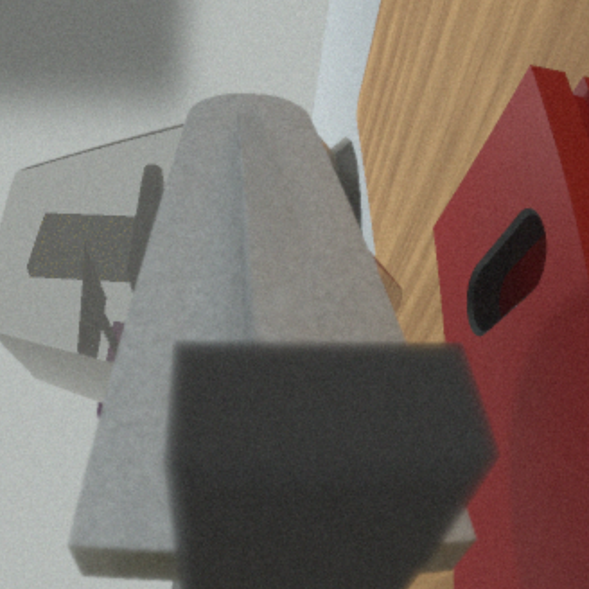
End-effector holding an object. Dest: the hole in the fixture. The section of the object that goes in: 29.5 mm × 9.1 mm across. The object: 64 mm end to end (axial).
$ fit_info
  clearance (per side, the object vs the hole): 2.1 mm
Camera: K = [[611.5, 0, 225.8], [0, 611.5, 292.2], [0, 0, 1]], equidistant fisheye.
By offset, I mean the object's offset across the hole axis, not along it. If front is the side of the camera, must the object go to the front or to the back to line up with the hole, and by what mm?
To the back, 3 mm.

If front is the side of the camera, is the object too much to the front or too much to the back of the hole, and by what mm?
Too much to the front, 3 mm.

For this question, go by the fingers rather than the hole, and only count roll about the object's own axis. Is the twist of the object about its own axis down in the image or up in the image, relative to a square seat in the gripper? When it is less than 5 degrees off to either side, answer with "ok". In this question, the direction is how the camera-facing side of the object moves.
down

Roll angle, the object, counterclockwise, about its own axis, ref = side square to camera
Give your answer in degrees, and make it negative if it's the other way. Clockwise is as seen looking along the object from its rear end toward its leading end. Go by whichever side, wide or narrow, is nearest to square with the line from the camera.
24

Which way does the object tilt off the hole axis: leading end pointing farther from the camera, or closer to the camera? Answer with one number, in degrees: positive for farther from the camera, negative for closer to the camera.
-1

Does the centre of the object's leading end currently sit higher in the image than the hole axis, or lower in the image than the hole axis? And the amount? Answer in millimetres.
7 mm lower

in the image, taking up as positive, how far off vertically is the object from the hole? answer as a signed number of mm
-7 mm
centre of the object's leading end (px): (392,307)
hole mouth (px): (501,276)
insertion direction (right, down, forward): [1.00, 0.06, 0.01]
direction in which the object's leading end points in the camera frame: [1.00, 0.07, -0.02]
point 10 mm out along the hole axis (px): (453,273)
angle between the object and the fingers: 93 degrees

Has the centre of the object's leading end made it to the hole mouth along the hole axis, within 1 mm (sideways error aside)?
no
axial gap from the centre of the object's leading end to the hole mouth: 22 mm
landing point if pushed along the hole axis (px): (506,313)
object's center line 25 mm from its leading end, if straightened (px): (249,299)
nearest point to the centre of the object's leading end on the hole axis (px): (390,269)
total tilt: 2 degrees
